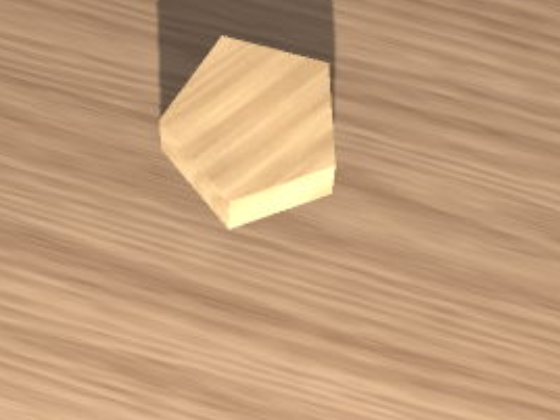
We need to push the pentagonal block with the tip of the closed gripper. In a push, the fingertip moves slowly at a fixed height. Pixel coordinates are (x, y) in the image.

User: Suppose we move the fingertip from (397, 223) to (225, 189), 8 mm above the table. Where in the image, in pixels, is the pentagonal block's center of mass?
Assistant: (254, 131)

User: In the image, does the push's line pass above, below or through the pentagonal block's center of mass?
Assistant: Below it

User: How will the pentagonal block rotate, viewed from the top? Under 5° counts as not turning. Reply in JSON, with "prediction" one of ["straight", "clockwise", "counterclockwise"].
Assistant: {"prediction": "clockwise"}
